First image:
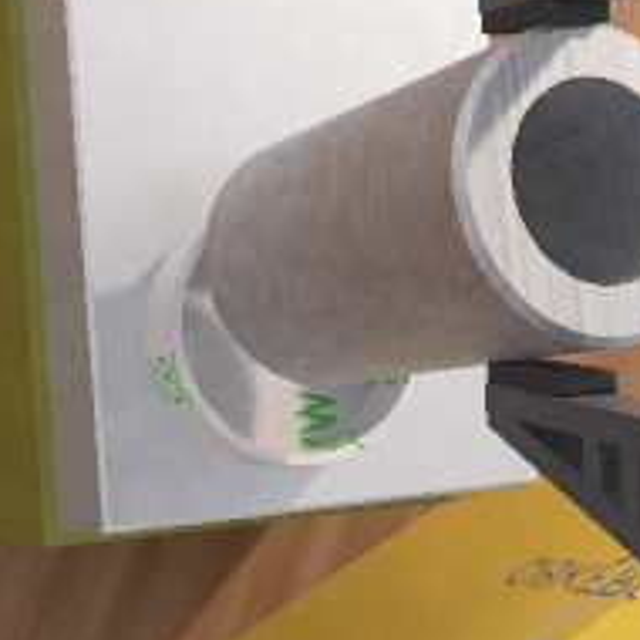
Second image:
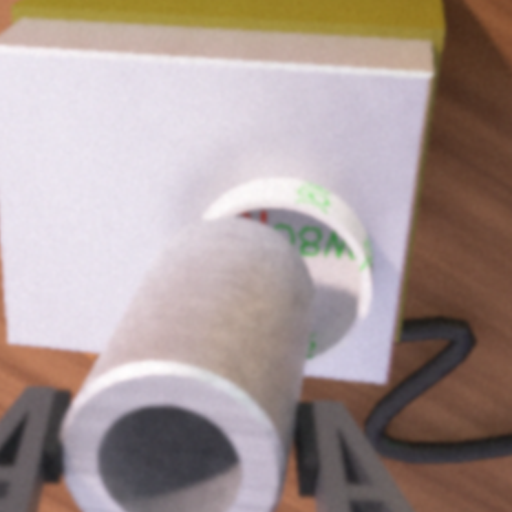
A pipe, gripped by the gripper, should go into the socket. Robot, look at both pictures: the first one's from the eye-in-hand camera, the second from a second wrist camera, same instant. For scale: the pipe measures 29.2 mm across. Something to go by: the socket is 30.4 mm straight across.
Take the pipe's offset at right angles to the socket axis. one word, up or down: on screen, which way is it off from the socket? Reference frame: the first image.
up
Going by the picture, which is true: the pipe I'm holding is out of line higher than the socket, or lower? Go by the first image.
higher
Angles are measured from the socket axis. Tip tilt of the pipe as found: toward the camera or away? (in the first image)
As found, the tip is tilted 3.5° toward the camera.
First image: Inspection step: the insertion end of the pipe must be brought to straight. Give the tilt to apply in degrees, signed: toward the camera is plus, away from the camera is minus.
-3.5°
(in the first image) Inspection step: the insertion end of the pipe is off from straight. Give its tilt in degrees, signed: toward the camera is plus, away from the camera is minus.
3.5°
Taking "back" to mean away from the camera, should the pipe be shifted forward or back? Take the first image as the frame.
forward
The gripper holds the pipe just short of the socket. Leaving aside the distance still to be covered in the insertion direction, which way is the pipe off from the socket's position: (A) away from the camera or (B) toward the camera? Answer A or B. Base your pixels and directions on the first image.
A
